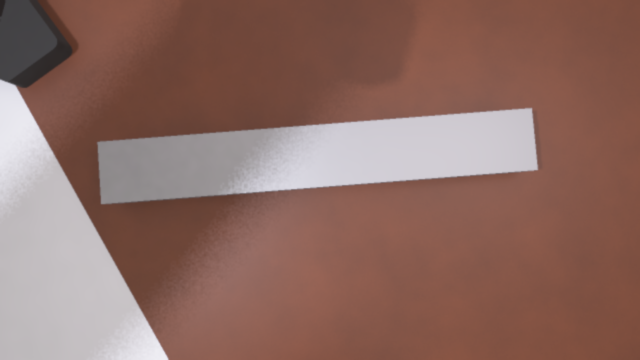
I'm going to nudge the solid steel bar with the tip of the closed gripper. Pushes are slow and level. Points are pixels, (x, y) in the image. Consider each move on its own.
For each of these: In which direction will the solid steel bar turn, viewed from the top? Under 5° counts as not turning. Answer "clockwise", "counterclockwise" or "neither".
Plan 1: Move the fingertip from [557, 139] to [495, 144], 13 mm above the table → neither
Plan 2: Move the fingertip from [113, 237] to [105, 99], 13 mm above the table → clockwise
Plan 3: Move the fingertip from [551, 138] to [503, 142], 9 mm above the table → neither
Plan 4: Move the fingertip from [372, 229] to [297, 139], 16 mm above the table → neither
